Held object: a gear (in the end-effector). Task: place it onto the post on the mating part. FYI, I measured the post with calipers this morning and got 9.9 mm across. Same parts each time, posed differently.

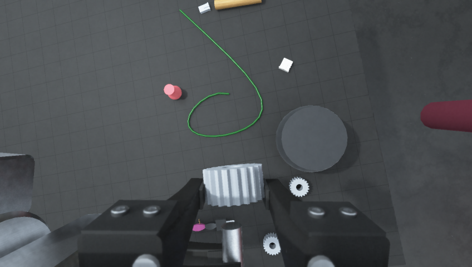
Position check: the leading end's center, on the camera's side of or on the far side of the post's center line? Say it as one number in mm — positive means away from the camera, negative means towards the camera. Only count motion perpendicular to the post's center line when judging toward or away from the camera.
+1
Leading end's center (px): (235, 198)
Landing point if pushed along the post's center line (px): (237, 224)

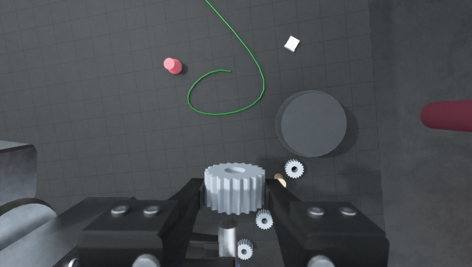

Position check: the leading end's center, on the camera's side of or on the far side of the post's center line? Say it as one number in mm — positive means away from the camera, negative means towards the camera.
-3
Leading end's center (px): (234, 200)
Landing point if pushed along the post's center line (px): (234, 226)

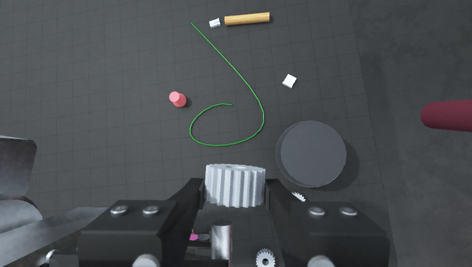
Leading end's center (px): (233, 198)
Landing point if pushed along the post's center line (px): (233, 222)

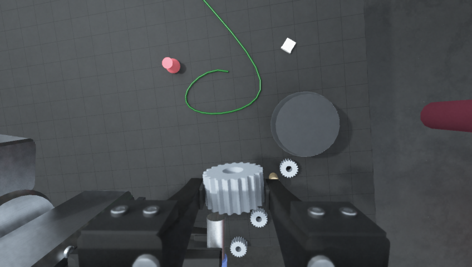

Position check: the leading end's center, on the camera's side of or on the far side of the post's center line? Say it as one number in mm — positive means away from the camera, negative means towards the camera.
-10
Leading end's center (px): (235, 200)
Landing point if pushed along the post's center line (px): (235, 226)

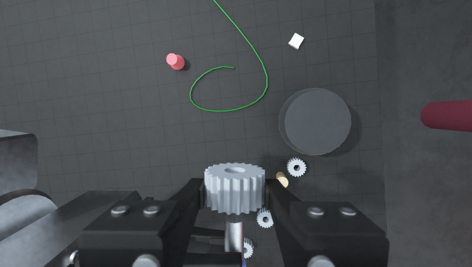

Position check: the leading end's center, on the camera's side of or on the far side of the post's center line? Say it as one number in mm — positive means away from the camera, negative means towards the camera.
0
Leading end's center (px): (234, 200)
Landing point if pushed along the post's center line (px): (234, 217)
